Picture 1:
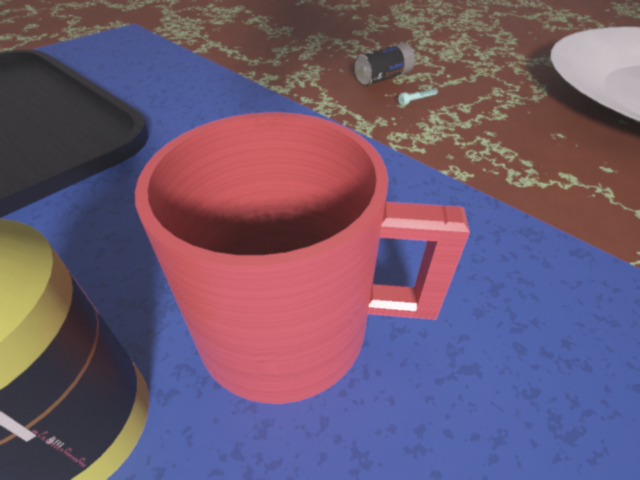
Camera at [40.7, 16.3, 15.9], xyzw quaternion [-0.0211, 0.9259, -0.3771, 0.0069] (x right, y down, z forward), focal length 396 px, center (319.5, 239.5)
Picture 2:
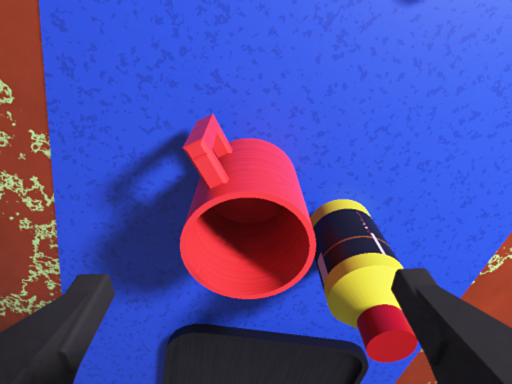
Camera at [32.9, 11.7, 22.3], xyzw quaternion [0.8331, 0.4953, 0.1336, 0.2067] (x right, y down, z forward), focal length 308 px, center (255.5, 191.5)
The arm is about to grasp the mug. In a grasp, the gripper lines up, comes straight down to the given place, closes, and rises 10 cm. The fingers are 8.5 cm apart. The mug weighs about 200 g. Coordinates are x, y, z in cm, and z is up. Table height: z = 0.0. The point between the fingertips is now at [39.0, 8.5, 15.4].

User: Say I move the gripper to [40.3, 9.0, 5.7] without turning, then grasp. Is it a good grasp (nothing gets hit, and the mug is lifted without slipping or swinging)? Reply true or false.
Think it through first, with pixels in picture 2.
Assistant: Open fingertips: [197, 174] and [339, 172]
Their height above the table: 5.7 cm
Way in: clear.
The fingers overlap it by 2.7 cm from their tips.
Width at the pads: 3.7 cm
Once gripped, the pads press on it head-on.
Weight: about 200 g
Center of mass: [244, 200], 3.1 cm horizontally from the middle of where it's gripped
The pads can hold that.
Answer: true
